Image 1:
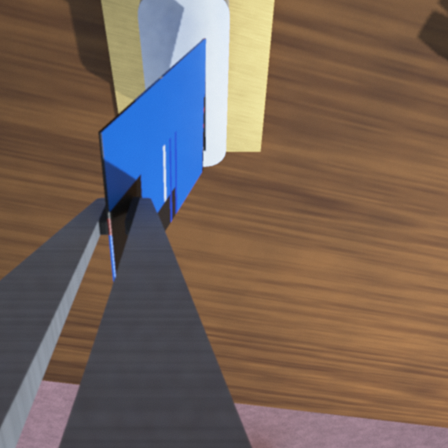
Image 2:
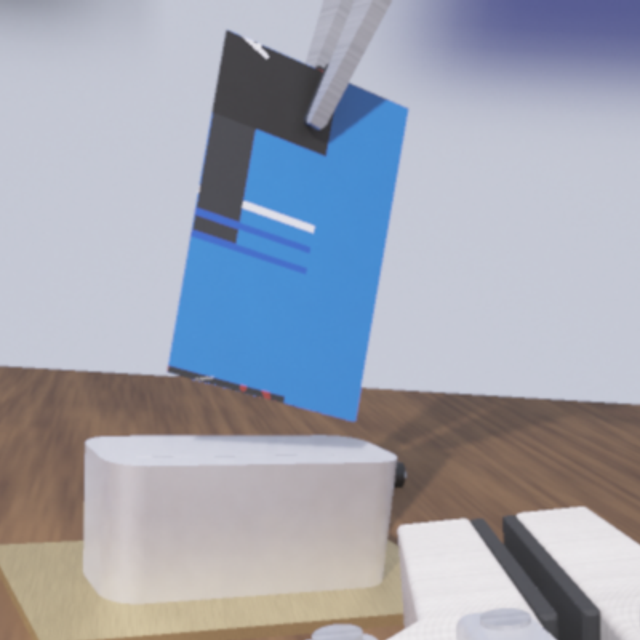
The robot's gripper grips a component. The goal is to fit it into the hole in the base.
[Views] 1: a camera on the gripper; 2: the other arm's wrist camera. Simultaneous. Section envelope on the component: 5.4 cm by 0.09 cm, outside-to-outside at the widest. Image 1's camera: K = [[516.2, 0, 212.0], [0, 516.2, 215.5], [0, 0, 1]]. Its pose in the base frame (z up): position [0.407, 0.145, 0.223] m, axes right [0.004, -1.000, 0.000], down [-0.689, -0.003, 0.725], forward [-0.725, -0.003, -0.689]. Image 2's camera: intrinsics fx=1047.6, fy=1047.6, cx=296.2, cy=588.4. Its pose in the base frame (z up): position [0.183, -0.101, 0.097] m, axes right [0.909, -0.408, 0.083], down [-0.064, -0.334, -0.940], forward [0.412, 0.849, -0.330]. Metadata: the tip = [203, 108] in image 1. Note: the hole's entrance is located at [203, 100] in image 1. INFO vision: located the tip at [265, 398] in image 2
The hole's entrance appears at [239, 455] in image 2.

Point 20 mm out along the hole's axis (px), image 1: [203, 129]
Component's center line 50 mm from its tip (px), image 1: [158, 166]
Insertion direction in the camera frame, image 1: [0.00, -0.72, 0.69]
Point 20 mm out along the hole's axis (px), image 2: [244, 378]
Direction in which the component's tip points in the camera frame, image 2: [-0.17, 0.99, -0.01]
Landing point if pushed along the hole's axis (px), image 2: [260, 455]
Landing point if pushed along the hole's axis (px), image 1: [204, 87]
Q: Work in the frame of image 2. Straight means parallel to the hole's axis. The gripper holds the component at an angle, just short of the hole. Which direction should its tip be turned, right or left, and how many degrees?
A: Right, 6 degrees
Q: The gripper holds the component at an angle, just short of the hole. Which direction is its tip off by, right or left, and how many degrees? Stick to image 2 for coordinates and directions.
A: Left, 6 degrees
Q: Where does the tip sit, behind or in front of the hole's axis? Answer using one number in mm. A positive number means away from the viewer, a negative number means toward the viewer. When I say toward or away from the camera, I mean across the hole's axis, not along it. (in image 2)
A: 2
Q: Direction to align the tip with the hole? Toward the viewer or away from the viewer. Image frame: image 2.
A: Toward
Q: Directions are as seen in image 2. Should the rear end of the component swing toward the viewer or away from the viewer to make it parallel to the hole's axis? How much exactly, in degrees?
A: Toward, 20 degrees
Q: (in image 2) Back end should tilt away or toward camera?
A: toward
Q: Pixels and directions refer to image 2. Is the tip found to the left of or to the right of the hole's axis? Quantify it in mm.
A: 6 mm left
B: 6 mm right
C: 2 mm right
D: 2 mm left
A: B
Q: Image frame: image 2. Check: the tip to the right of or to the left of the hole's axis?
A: Right
